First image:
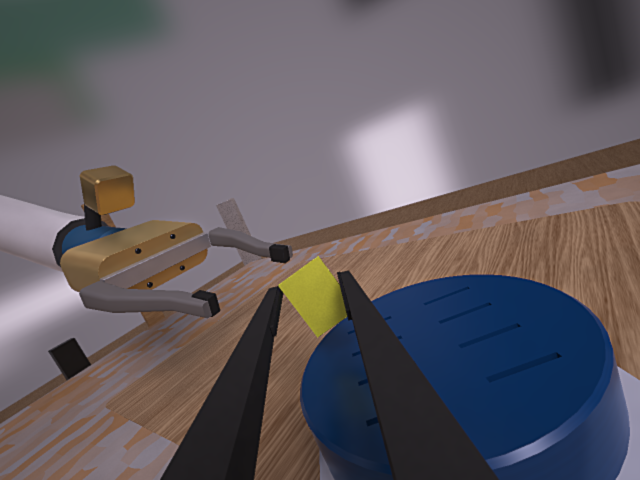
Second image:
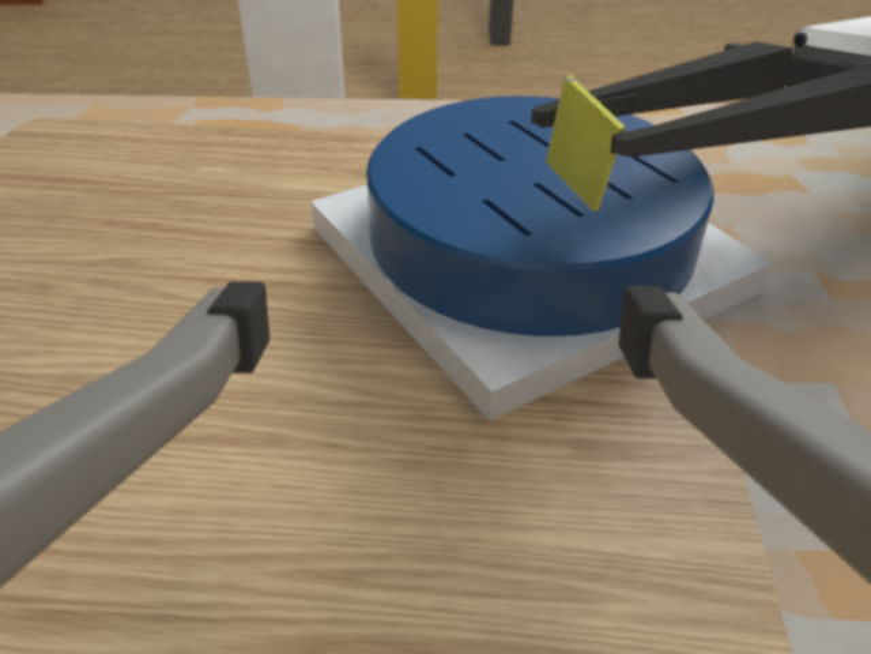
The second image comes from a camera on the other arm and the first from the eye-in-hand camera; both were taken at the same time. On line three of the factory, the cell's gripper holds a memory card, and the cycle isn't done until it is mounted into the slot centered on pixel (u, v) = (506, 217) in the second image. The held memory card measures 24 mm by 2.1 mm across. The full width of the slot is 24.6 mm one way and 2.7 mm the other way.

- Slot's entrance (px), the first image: (369, 325)
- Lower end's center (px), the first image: (337, 323)
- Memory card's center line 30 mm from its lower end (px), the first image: (300, 273)
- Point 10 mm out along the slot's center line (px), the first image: (362, 309)
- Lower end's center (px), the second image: (571, 185)
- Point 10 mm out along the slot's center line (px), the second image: (508, 189)
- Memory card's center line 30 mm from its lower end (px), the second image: (592, 107)
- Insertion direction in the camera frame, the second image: [-0.01, 0.76, 0.65]
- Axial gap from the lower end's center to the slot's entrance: 14 mm
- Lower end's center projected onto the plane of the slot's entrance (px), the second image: (565, 225)
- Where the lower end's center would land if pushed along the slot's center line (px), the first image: (348, 347)
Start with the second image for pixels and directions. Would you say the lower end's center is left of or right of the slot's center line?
Right
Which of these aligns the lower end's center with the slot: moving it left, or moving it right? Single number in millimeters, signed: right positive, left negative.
-19
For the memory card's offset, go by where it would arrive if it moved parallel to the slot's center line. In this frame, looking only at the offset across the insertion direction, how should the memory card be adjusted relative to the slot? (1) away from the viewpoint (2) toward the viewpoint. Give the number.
1
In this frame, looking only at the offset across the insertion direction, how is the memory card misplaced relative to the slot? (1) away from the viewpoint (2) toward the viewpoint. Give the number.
2
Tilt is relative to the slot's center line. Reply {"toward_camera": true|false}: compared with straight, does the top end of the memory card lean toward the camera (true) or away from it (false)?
{"toward_camera": true}
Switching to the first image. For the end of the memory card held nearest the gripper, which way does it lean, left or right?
left
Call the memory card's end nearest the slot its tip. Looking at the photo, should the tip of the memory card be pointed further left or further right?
It should be pointed further left.
